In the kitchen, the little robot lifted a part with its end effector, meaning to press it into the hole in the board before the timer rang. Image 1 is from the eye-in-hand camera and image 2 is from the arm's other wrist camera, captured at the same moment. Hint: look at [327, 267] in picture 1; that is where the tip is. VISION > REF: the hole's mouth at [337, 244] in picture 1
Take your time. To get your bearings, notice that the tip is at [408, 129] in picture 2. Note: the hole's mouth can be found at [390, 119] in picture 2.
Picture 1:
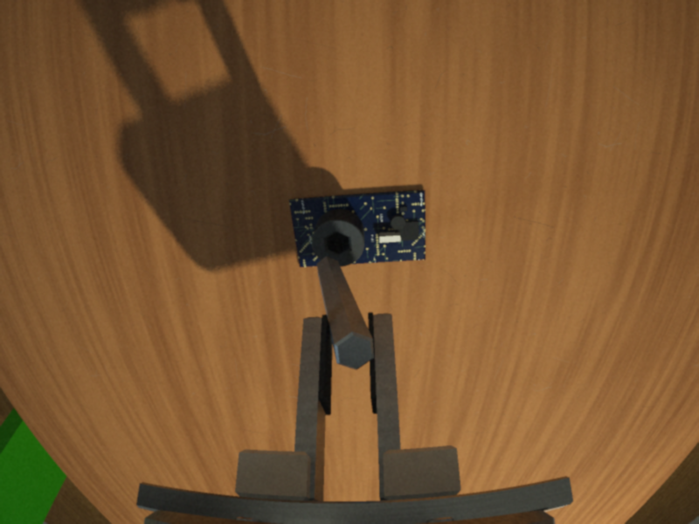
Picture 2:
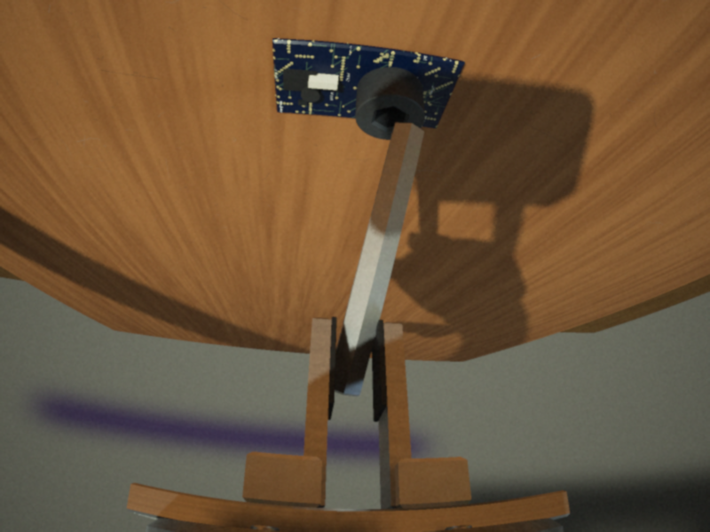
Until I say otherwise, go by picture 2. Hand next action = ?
Swing the part's tail end 13° right and 11° towards the camera, pivoting on its tip. Shift the part 5.5 mm left and 5.1 mm away from the camera. Then push it straight in.
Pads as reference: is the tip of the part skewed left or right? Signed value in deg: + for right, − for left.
+11
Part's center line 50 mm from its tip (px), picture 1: [341, 311]
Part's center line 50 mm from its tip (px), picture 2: [366, 297]
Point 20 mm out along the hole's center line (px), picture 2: [390, 171]
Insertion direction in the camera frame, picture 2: [0.04, -0.94, 0.35]
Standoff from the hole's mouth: 8.5 mm
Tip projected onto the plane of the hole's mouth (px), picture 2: [407, 108]
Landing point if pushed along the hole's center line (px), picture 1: [329, 258]
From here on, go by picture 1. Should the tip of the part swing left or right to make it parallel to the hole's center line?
Right
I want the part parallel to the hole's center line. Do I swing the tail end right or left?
Left
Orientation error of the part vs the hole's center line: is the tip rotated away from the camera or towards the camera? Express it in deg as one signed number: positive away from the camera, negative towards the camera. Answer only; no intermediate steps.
+16
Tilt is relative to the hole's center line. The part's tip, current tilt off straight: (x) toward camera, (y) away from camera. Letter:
y
